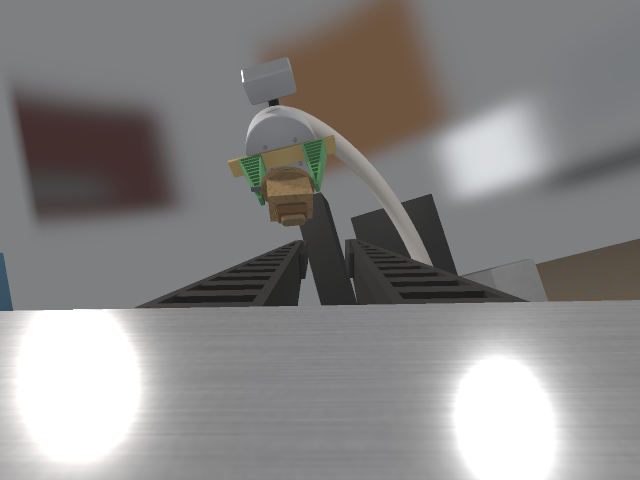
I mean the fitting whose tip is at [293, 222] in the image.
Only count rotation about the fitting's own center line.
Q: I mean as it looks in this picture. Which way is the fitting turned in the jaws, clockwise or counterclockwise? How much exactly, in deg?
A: 12° clockwise
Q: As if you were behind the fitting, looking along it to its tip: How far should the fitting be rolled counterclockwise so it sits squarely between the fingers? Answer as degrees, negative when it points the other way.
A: -12
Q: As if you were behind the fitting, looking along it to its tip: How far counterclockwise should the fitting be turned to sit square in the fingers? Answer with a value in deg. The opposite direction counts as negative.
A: -12
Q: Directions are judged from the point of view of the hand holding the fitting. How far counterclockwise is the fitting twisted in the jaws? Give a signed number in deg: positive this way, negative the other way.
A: 12
